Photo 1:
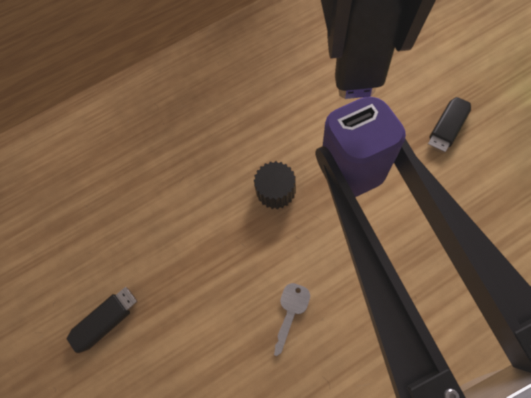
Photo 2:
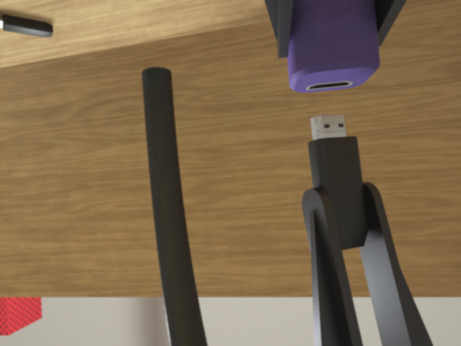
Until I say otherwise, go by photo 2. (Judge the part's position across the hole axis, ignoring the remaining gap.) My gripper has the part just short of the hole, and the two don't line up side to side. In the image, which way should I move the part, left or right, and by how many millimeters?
Right, 1.0 mm
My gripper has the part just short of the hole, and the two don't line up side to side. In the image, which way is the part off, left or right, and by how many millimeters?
Left, 1.0 mm
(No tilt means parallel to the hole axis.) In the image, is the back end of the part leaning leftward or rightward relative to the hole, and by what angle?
Rightward, 2°
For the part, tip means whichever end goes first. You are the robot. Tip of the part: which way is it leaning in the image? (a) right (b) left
b
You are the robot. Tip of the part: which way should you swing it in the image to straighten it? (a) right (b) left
a
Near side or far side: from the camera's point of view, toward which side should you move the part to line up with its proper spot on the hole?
Near side
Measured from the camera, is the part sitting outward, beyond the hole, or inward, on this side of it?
Outward
